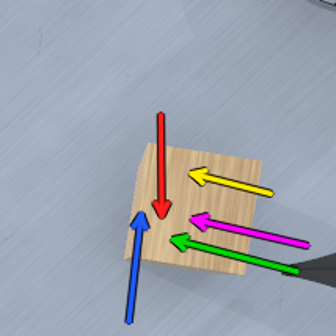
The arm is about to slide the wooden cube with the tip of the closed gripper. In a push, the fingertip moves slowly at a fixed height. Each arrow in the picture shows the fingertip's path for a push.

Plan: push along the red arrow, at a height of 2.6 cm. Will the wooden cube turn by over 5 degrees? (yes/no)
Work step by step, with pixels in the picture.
The push goes from (160, 114) to (161, 215).
In the picture, it goes mostly down.
The center of mass is at (185, 215).
The push's line passes left of the center of mass.
Pushing down, left of the center of mass, turns it counterclockwise.
Answer: yes
